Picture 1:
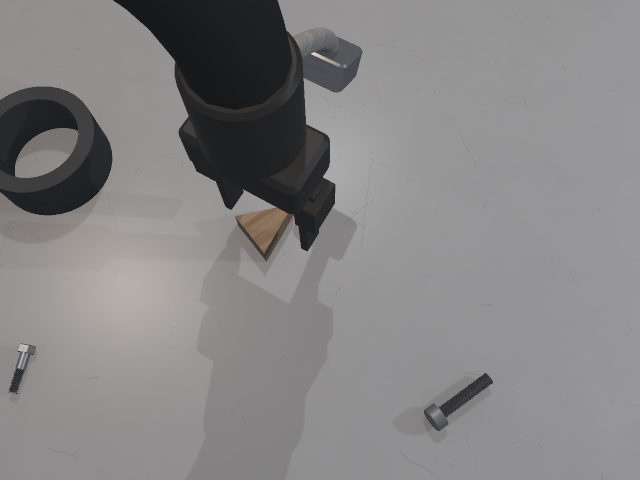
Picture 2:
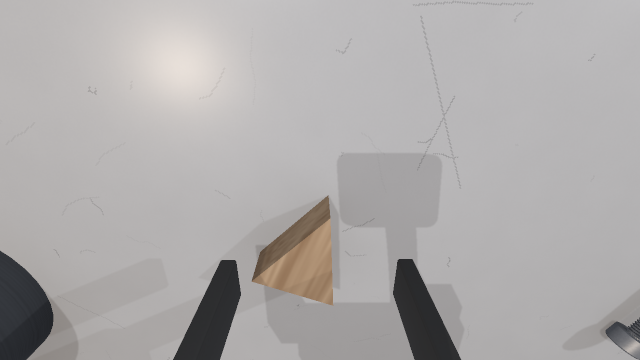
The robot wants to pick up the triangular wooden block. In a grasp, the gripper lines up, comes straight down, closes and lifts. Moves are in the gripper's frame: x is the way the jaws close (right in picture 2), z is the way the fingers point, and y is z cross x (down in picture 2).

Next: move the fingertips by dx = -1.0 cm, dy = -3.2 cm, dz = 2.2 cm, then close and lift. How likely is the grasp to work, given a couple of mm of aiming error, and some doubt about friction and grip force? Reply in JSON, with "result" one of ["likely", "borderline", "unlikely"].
{"result": "borderline"}

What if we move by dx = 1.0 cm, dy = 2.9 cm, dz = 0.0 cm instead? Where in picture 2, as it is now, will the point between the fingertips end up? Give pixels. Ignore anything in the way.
(338, 323)

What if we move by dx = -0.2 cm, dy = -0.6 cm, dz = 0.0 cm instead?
(313, 265)

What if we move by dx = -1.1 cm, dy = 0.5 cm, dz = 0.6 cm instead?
(294, 274)

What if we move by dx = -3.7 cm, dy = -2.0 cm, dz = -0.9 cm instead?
(218, 253)
